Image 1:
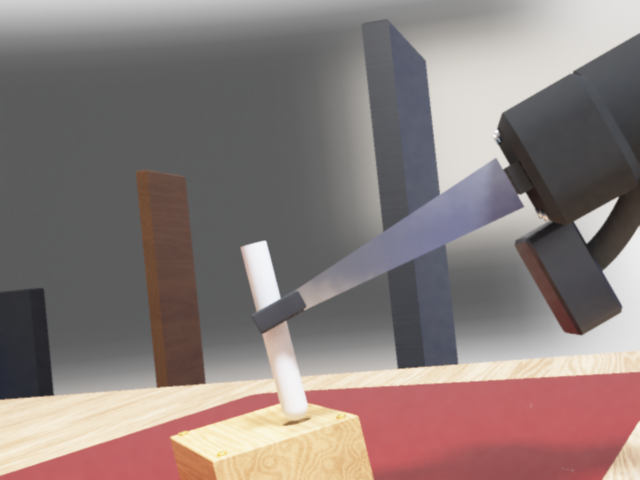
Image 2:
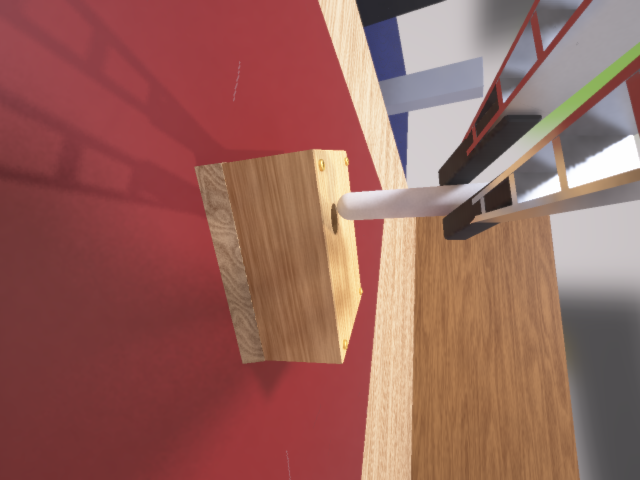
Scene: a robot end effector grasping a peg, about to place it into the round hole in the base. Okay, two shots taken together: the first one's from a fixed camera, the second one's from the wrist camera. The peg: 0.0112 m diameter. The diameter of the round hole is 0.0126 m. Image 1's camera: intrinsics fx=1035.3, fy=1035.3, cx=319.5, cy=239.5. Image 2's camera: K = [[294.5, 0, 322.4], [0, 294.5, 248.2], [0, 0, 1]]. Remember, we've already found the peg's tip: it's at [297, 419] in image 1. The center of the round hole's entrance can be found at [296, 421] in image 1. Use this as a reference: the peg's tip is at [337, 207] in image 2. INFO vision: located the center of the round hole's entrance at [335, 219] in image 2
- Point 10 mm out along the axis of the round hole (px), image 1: [291, 398]
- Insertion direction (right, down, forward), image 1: [0.24, 0.97, 0.01]
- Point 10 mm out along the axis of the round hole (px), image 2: [359, 217]
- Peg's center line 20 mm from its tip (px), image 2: [387, 204]
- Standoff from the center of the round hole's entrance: 1 mm
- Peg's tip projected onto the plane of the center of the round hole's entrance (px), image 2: [334, 207]
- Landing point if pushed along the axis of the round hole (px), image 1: [298, 422]
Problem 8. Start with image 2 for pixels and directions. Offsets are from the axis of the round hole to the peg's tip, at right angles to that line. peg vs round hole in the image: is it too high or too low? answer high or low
high
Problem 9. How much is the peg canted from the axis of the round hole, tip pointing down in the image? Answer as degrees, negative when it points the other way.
-2
